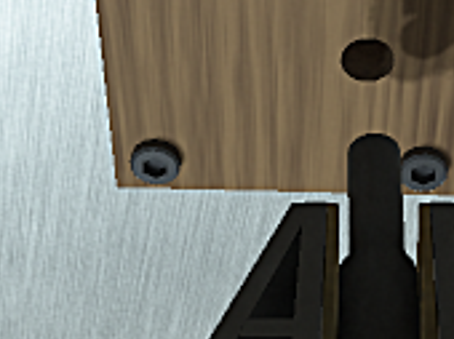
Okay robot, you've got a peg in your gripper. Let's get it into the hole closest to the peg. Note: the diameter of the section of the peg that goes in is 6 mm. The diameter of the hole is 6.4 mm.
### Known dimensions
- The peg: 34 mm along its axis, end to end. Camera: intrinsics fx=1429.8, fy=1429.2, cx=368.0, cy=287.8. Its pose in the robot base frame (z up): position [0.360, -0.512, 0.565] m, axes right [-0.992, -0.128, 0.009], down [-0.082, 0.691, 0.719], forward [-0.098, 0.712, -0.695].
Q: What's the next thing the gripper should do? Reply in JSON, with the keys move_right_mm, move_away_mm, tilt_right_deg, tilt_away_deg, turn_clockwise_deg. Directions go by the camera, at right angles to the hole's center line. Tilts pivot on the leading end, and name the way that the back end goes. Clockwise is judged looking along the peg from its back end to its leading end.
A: {"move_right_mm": -0.6, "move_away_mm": -2.2, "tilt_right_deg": 0, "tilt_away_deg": 0, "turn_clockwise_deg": 0}
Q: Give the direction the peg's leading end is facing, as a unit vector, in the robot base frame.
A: [0.01, 0.00, -1.00]
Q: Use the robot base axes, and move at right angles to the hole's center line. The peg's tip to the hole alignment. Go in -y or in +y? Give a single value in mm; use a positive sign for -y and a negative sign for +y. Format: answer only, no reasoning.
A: +2.1
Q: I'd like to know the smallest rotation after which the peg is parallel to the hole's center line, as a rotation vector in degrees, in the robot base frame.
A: [0, 0, 0]
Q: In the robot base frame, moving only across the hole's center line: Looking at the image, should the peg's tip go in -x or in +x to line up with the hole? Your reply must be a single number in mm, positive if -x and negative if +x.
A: -0.9
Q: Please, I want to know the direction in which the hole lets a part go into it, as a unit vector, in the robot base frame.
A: [0.00, 0.00, -1.00]
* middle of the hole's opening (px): [367, 60]
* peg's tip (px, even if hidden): [374, 150]
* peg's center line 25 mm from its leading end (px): [378, 312]
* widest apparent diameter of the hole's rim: 54 px
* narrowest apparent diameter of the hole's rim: 43 px
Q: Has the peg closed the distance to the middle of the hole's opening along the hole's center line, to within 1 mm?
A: no
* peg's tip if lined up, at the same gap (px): [368, 136]
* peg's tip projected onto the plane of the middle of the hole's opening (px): [372, 74]
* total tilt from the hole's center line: 0°
